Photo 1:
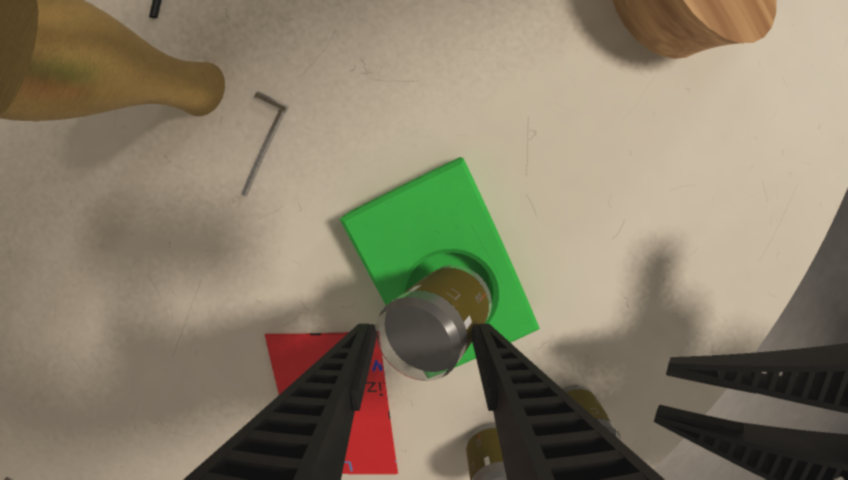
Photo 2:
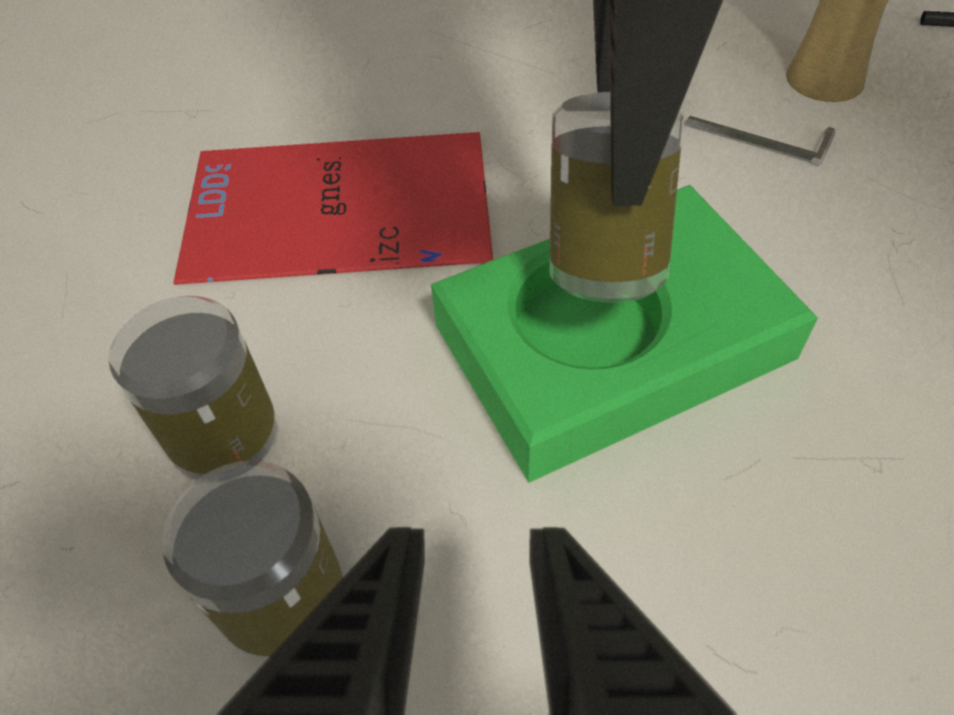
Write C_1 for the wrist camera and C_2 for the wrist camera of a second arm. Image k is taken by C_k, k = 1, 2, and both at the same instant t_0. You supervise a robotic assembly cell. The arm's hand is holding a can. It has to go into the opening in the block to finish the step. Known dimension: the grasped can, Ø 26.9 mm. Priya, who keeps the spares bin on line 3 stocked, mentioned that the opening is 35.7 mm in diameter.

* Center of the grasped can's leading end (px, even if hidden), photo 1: (457, 298)
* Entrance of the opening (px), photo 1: (449, 297)
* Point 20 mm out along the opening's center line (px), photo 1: (453, 316)
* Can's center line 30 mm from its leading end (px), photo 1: (426, 330)
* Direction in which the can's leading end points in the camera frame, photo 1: [0.39, -0.20, 0.90]
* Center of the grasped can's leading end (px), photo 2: (608, 279)
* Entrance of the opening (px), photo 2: (588, 302)
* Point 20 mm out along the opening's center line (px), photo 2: (595, 245)
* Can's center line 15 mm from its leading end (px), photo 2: (611, 218)
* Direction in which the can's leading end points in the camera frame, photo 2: [0.03, 0.86, 0.52]
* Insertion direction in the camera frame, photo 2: [0.03, 0.59, 0.81]
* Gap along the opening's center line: 10.7 mm
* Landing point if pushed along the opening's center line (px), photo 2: (603, 309)
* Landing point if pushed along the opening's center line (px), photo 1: (455, 289)
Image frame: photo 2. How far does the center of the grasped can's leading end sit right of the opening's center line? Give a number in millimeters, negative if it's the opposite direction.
3.7
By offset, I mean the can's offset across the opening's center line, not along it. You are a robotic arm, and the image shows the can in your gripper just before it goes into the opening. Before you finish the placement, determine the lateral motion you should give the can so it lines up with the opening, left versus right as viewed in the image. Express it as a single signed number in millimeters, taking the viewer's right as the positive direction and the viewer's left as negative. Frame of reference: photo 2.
-3.7 mm
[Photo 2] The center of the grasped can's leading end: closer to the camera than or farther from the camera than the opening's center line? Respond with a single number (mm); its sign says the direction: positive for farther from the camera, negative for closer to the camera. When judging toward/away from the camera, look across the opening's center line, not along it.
-1.5
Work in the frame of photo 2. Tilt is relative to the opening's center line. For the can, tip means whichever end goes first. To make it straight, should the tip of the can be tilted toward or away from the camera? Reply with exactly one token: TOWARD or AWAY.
AWAY
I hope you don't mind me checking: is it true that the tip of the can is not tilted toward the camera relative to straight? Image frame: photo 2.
No
